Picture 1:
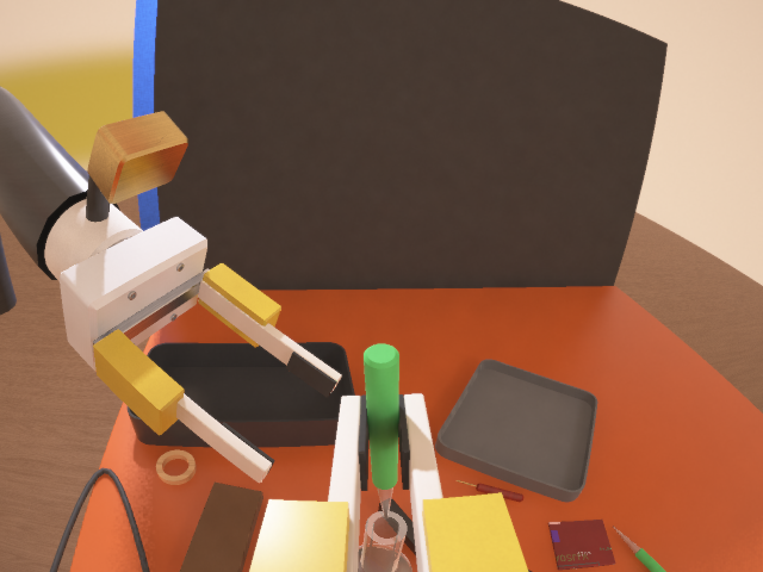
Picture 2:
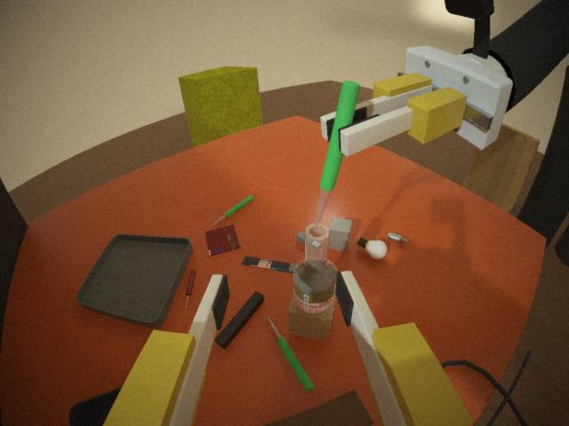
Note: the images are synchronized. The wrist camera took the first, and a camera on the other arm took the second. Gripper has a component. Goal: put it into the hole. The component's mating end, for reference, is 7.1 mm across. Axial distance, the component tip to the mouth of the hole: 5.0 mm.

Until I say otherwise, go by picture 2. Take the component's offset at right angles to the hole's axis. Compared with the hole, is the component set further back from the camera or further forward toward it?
Further forward

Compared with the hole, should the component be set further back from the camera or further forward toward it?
Further back

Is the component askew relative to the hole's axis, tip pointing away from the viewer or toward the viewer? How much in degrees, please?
1 degree away

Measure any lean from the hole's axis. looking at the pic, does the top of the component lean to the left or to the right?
right

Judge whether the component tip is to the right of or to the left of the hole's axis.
left

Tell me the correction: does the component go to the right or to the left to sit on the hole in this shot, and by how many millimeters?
To the right, 1.4 millimeters
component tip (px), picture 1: (386, 517)
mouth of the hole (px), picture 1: (386, 527)
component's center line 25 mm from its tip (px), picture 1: (385, 492)
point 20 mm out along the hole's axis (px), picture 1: (391, 502)
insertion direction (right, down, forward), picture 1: [-0.09, 0.89, 0.44]
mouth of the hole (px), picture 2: (317, 231)
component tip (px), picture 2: (315, 227)
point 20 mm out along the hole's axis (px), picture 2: (318, 209)
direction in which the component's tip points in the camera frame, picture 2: [-0.11, 0.76, 0.64]
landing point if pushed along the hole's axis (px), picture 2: (315, 232)
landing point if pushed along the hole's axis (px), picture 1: (384, 523)
